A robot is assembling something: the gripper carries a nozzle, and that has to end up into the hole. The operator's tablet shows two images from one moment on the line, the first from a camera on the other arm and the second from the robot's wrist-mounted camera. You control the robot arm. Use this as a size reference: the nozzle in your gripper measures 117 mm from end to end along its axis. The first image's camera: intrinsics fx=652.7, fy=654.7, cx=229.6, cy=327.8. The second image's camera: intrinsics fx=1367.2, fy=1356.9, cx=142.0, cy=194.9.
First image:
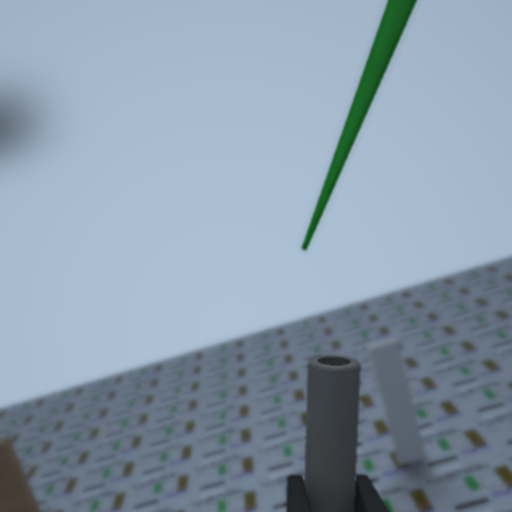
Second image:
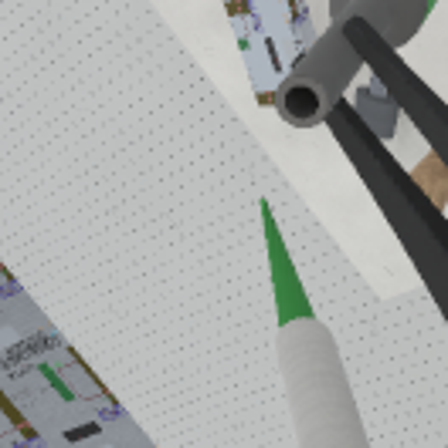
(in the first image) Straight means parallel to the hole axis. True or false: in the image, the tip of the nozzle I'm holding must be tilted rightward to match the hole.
True
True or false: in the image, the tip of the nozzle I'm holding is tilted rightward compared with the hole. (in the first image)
False
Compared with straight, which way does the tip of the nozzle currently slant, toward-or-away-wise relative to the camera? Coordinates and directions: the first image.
Away from the camera
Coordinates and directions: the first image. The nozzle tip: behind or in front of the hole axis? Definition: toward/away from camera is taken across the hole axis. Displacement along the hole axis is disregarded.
in front
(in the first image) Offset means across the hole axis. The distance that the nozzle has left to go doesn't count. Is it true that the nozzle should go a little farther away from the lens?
Yes
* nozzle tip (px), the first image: (303, 249)
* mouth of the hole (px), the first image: (334, 360)
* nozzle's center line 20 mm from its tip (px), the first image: (352, 126)
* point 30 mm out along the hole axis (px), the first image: (340, 188)
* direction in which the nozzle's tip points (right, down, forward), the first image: [-0.32, 0.88, 0.36]
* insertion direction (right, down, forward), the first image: [0.00, 0.97, 0.22]
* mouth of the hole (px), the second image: (301, 102)
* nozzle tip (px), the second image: (263, 201)
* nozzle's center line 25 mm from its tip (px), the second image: (279, 257)
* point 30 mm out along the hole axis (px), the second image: (251, 165)
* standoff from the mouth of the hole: 20.5 mm
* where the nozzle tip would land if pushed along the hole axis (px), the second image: (295, 155)
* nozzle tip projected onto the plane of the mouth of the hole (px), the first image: (300, 372)
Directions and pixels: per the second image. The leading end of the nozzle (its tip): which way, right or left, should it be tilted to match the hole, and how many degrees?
Right, 20°
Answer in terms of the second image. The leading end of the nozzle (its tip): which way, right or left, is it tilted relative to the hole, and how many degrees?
Left, 20°
